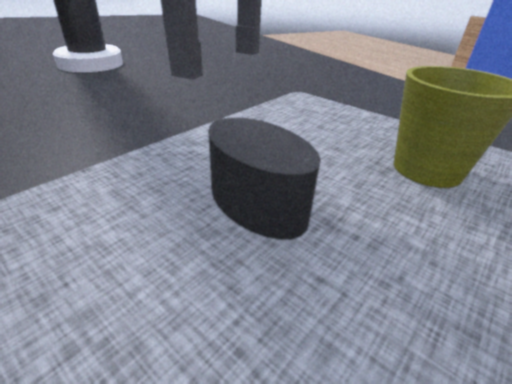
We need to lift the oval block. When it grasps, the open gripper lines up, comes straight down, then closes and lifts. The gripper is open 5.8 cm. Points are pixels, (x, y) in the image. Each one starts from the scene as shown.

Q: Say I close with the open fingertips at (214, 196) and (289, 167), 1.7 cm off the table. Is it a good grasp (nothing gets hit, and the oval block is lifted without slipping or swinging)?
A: Yes

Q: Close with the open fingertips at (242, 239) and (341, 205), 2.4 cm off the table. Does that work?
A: No

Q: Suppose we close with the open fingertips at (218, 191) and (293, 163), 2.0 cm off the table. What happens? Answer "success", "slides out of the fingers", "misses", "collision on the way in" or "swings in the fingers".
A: success

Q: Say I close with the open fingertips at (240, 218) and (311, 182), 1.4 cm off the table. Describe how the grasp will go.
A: It's held firmly, and lifts cleanly.
